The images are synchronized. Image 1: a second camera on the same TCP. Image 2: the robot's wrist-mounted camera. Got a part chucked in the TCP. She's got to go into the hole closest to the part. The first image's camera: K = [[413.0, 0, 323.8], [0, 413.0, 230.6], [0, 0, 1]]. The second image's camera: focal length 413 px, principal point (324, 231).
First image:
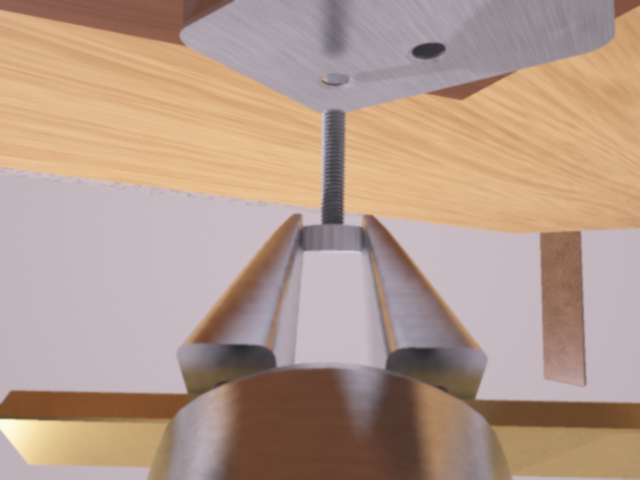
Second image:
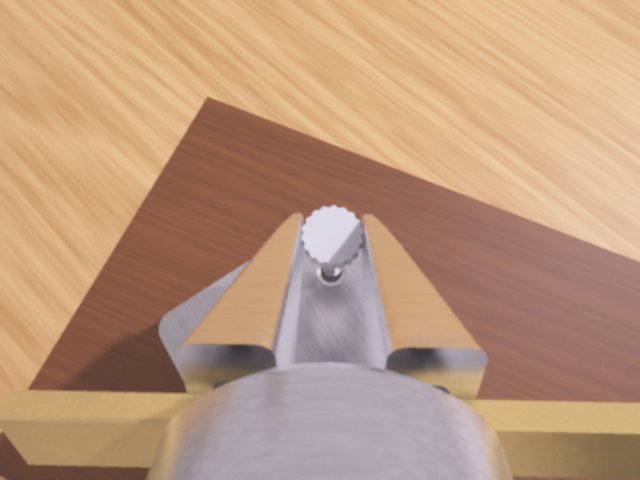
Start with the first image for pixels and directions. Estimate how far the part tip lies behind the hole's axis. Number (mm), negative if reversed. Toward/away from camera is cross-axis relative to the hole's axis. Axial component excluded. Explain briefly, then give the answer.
The first image: leading end at (333, 112), hole at (335, 82)
The second image: leading end at (332, 267), hole at (331, 271)
Let g be the gap along the axis, d the offset away from the first image's camera, and s the offset to the right in the first image
s ≈ -0.4 mm
In the first image it looks 9.4 mm out along the axis: 0.91 g + 0.41 d = 9.4
In the second image it looks 1.9 mm out along the axis: 0.21 g + 0.98 d + 0.01 s = 1.9
Solving: g = 10.5 mm, d = -0.3 mm
=> -0.3
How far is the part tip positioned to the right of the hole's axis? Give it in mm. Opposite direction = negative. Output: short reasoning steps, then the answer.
Leading end at (333, 112), hole at (335, 82)
Gap along the axis ≈ 10.4 mm
Pushed straight in, it lands at (334, 81)
Its miss has a component of 1.2 px to the left
Scale that way ≈ 3.04 px/mm
Offset = 1.2 / 3.04 = 0.4 mm
=> -0.4
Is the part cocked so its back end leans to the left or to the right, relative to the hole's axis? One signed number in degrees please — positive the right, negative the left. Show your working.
Leading end at (333, 112)
30 mm back along its center line: (332, 203)
If it were straight, that would be at (332, 203)
The difference has a component of 0.0 px to the right
At about 3.11 px/mm, that's 0.0 / 3.11 = 0.0 mm
Its back end leans asin(0.0 / 30) = 0° that way
=> 0
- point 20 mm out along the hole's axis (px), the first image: (334, 141)
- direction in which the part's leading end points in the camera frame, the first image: [0.01, -1.00, 0.08]
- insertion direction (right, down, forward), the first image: [0.01, -1.00, 0.08]
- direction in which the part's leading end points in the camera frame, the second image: [0.02, 0.31, 0.95]
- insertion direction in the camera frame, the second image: [0.01, 0.31, 0.95]
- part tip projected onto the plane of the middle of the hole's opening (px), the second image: (331, 272)
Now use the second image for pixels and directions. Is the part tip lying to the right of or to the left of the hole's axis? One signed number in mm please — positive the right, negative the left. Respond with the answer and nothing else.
+0.4
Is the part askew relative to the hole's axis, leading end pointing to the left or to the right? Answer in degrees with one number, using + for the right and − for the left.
0
